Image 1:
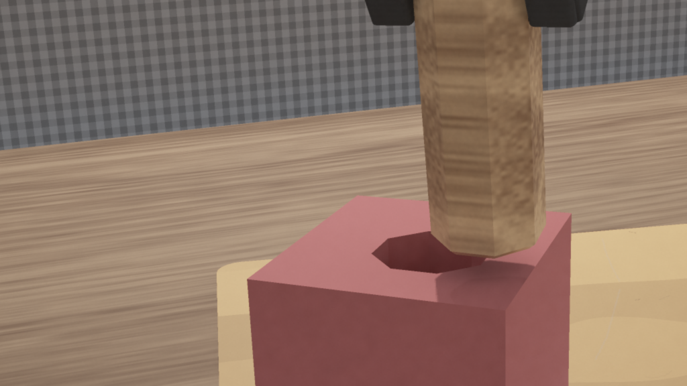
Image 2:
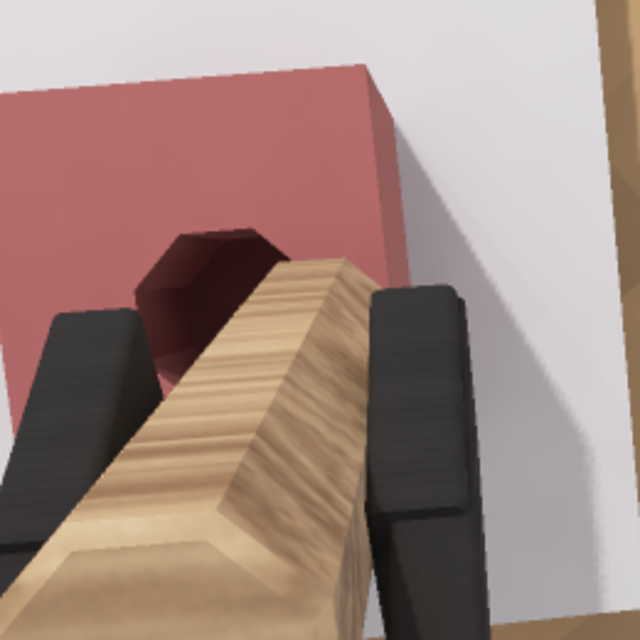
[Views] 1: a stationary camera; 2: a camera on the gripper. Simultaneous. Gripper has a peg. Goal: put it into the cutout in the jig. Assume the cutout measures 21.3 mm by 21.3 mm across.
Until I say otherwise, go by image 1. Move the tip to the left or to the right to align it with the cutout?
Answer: Left
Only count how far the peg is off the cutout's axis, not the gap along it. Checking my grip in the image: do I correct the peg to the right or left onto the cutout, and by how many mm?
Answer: Left, 10.4 mm
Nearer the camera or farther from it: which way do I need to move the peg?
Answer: Farther from it.
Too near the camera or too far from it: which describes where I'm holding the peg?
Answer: Too near the camera.
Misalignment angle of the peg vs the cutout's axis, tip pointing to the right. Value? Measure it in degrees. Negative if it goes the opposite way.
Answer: 3
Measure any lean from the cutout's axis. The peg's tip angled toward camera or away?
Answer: away
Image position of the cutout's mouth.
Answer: [432, 251]
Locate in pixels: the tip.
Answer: [488, 234]
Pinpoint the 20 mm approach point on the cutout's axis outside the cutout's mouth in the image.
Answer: [430, 148]
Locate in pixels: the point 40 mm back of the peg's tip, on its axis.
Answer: [477, 19]
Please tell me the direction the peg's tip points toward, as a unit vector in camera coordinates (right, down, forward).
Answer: [0.10, 0.90, 0.42]
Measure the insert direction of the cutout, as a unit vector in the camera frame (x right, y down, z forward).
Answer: [0.05, 0.95, 0.29]
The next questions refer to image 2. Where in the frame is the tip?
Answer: [321, 337]
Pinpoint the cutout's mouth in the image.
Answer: [226, 318]
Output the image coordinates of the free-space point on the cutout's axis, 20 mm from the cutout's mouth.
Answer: [194, 324]
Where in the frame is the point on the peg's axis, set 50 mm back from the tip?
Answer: [270, 449]
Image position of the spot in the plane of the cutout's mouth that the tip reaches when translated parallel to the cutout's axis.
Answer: [326, 335]
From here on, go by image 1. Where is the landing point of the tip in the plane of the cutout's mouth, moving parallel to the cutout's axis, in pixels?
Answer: [488, 263]
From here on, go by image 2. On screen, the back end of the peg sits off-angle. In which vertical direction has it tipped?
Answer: Down
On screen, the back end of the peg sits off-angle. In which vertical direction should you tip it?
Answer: Up
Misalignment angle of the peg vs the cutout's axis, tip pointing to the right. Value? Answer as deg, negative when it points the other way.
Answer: -1
